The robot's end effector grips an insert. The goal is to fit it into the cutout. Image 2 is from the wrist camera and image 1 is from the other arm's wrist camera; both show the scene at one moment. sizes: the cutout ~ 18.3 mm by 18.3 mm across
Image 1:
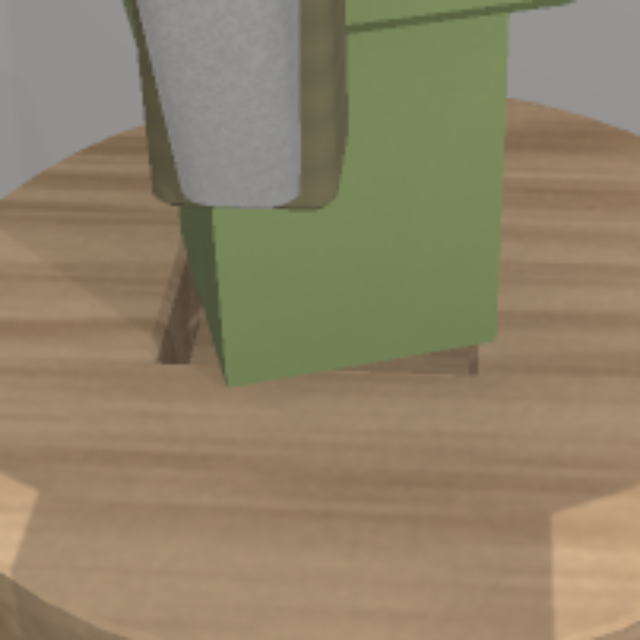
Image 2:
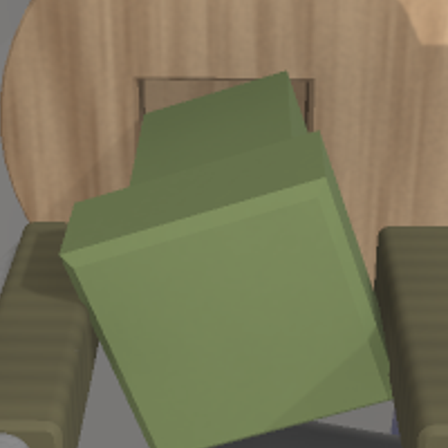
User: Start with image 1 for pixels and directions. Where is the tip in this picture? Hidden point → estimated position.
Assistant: x=331, y=285

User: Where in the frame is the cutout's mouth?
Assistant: x=325, y=271

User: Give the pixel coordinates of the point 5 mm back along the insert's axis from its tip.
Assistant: x=328, y=218

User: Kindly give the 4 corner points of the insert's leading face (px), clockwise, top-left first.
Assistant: x=181, y=234, x=419, y=197, x=496, y=340, x=226, y=388

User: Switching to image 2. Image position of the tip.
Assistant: x=238, y=156

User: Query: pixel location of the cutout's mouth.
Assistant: x=223, y=159

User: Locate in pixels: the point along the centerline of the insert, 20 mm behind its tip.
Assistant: x=236, y=252

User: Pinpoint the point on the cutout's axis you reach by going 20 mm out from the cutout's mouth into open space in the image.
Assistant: x=219, y=255

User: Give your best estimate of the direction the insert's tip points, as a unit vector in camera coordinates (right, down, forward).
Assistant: [0.00, -0.41, 0.91]

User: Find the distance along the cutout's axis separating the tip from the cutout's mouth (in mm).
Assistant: 0

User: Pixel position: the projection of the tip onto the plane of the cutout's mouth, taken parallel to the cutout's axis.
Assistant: x=238, y=155

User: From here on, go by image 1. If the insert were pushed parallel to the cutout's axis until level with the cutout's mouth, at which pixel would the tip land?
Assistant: x=331, y=287

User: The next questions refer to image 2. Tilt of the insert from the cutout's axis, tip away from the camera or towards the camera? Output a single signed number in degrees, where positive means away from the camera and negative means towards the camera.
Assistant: 0

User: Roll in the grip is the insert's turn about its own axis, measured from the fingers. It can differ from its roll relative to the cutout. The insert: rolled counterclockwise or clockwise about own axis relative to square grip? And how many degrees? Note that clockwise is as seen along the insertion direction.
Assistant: 19° counterclockwise

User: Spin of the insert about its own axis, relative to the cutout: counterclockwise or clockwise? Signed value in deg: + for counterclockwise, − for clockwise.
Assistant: 19

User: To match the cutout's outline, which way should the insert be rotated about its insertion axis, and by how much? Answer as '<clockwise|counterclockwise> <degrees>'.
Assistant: clockwise 19

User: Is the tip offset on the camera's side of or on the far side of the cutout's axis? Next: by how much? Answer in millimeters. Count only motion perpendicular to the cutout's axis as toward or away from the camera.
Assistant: 1 mm to the camera's side
